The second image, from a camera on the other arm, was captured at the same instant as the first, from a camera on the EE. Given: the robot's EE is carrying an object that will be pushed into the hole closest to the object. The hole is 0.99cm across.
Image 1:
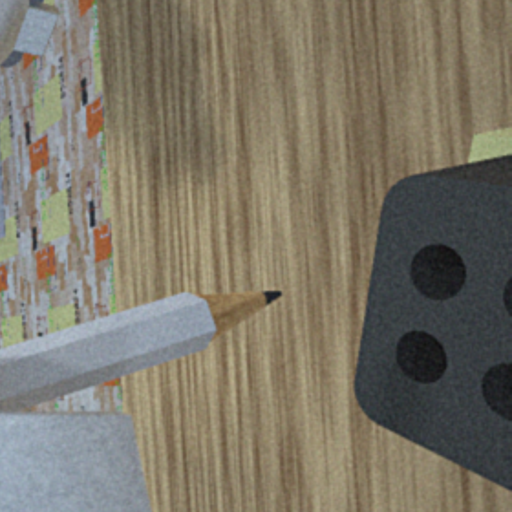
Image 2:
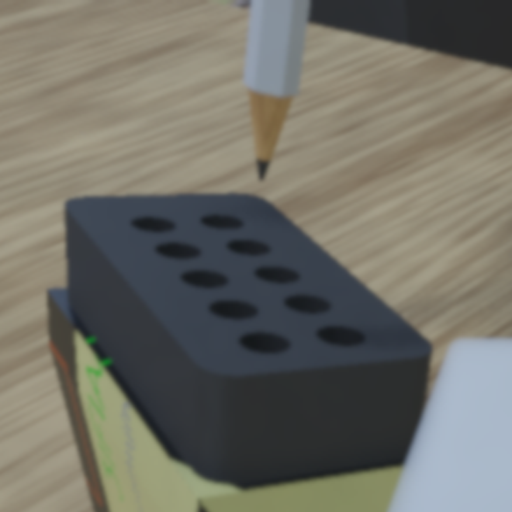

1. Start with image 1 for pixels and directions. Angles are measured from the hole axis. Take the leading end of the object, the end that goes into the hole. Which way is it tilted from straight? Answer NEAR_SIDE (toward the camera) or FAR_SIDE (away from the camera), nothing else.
NEAR_SIDE
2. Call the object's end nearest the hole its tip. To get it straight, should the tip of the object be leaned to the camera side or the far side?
Lean it 2° to the far side.
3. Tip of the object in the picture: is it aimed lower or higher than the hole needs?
higher
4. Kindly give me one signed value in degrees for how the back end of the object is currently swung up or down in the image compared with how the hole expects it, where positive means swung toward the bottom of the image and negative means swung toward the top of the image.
+3°
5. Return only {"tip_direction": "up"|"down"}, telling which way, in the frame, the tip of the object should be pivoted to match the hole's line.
{"tip_direction": "down"}
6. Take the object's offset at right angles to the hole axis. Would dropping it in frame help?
Yes
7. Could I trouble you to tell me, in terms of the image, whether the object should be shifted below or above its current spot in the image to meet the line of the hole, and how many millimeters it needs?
Below, 3.0 mm
